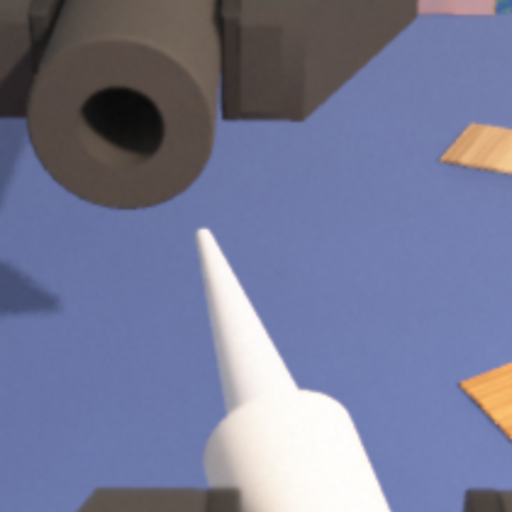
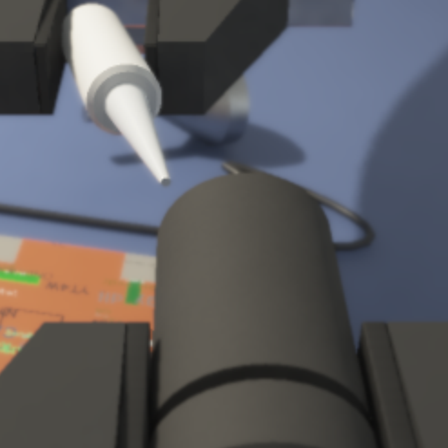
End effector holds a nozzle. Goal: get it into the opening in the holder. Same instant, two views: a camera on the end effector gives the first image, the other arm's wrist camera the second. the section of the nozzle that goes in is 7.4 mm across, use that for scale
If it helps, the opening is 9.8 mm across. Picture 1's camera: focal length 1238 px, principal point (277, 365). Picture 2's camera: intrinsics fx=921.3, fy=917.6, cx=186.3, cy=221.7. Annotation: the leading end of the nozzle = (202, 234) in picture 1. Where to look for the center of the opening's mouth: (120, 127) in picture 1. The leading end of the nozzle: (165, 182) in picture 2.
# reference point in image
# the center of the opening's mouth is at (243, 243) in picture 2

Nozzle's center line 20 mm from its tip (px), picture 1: (248, 363)
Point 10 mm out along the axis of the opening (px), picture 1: (111, 167)
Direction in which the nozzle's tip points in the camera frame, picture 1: [-0.25, -0.66, 0.71]
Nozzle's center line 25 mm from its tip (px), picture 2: (131, 114)
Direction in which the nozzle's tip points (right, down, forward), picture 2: [0.24, 0.48, -0.84]
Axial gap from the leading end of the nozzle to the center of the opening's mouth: 18 mm
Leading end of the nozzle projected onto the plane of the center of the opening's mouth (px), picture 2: (163, 264)
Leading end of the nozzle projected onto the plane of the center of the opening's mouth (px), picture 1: (209, 155)
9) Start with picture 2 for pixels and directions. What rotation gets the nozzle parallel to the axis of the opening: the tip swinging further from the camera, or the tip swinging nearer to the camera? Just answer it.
Further
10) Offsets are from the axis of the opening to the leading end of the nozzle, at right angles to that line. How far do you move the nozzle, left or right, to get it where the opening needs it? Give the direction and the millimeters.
10 mm right
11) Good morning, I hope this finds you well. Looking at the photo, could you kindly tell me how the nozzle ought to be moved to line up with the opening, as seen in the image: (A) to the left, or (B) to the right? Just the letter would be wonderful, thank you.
B
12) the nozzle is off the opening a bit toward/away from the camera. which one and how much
away, 3 mm
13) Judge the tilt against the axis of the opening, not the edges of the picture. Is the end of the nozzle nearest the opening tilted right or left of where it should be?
right
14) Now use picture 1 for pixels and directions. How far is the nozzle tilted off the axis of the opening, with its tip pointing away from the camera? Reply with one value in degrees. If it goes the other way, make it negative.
-4
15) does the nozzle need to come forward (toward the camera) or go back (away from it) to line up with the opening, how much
forward, 2 mm
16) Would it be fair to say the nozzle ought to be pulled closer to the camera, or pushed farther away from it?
pulled
